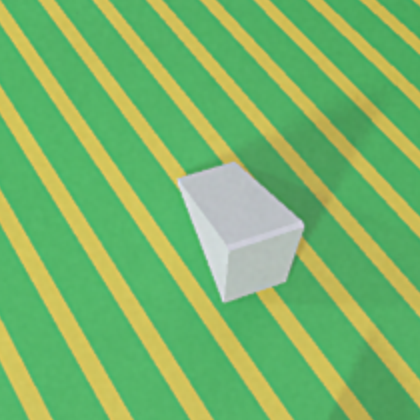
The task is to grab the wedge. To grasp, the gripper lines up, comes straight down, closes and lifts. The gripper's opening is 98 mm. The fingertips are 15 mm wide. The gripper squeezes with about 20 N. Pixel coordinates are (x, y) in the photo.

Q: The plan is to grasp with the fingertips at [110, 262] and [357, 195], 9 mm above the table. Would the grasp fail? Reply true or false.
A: false
